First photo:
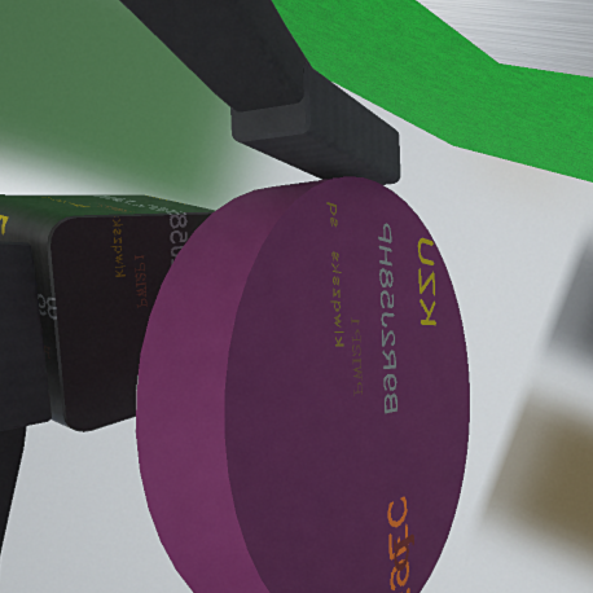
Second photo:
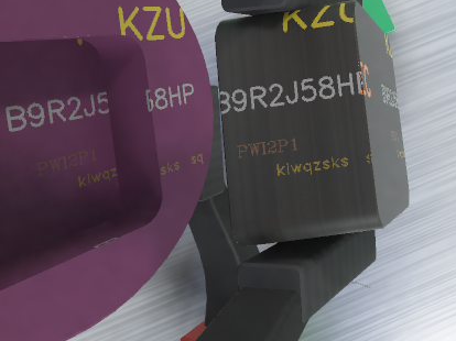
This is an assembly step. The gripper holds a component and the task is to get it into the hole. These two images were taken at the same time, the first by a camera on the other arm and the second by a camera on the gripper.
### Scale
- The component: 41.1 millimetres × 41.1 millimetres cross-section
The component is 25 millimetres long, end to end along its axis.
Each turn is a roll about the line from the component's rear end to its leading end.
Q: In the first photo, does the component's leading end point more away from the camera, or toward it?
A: toward
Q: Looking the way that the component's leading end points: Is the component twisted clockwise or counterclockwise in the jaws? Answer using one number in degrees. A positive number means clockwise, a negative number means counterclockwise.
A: +8
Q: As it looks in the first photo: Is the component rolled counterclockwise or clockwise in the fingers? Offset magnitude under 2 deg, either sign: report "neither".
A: counterclockwise
